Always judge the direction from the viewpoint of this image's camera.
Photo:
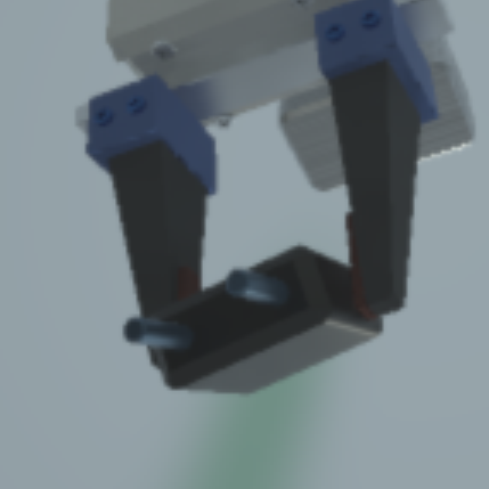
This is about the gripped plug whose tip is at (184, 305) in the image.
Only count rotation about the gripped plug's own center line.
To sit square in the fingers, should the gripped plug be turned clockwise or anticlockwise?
Clockwise
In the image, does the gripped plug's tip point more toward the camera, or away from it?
Toward
